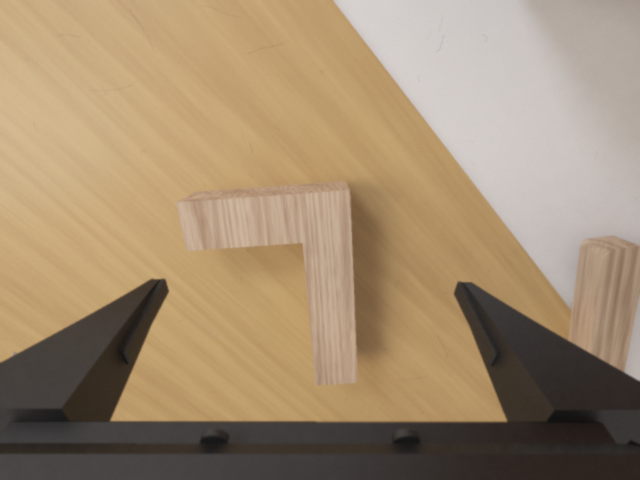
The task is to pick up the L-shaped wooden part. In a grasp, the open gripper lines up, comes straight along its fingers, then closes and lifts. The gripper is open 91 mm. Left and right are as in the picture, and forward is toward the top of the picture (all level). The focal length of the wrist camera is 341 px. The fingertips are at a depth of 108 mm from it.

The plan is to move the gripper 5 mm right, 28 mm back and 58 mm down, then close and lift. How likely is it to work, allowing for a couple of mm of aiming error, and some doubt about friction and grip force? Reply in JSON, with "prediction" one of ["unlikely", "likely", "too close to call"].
{"prediction": "too close to call"}

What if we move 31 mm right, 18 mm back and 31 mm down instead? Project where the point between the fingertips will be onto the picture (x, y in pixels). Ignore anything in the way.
[386, 291]

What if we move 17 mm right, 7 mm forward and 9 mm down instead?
[362, 256]

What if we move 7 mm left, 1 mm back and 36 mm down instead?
[295, 248]

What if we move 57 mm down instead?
[313, 231]

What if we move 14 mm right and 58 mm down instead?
[343, 231]

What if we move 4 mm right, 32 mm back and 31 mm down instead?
[323, 320]

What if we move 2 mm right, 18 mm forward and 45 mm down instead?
[316, 199]
